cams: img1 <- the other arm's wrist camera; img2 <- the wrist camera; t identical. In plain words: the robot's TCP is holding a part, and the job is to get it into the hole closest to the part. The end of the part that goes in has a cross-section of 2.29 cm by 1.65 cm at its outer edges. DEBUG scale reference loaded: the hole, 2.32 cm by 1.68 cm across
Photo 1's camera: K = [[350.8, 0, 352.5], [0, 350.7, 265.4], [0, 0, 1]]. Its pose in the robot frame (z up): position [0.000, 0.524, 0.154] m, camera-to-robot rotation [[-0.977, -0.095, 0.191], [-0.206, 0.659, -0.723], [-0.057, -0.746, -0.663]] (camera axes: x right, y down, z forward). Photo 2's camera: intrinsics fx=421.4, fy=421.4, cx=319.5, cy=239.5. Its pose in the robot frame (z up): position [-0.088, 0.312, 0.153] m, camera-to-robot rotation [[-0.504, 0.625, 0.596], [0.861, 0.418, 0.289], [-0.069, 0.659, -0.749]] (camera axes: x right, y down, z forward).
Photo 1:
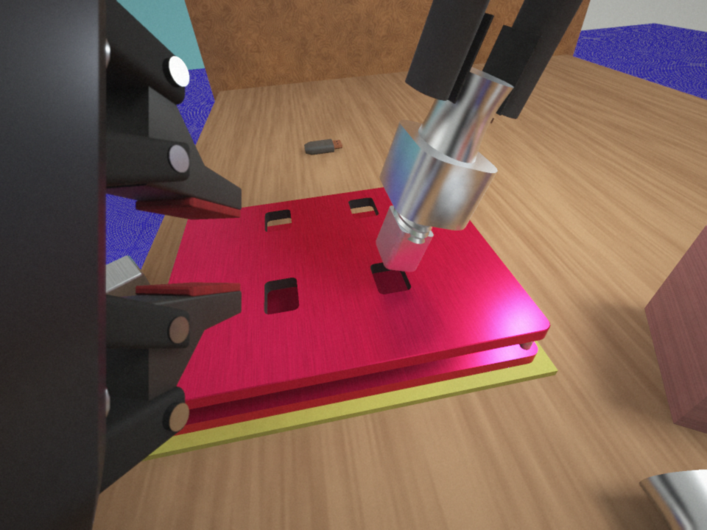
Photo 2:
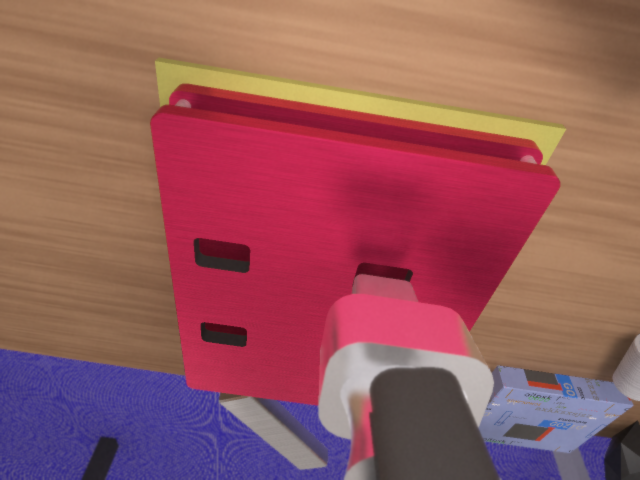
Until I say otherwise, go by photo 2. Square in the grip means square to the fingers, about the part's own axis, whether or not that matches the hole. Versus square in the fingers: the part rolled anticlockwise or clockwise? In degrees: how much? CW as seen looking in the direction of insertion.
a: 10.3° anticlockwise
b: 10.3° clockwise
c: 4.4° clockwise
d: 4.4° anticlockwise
b
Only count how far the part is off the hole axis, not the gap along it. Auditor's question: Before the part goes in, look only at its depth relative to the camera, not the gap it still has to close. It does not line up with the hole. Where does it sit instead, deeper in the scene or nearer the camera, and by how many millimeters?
Nearer the camera, 3 mm
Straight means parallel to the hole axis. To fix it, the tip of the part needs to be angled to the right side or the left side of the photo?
It needs to be angled to the right side.
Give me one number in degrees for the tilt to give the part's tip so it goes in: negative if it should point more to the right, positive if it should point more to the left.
-5.1°
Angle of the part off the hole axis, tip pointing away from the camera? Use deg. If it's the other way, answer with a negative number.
+19.5
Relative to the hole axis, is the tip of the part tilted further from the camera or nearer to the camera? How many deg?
19.5° further
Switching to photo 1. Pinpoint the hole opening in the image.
(390,276)
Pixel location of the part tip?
(394,256)
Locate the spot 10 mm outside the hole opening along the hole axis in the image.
(390,261)
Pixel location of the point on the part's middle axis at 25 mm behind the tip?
(413,214)
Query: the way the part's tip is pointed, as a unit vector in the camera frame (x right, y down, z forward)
[-0.28, 0.76, 0.59]
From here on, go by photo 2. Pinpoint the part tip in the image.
(379,294)
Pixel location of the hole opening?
(382,279)
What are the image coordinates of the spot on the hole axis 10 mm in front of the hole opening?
(383,297)
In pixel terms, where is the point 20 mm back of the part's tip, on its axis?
(386,322)
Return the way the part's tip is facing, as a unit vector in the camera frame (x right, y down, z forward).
[0.02, -0.36, 0.93]
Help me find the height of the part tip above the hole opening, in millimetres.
11
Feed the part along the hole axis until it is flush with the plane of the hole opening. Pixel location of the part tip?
(378,274)
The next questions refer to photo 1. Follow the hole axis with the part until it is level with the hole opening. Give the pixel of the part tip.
(394,273)
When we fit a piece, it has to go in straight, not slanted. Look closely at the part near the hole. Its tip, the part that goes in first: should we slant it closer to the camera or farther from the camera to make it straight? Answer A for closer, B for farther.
B
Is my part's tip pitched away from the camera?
No.
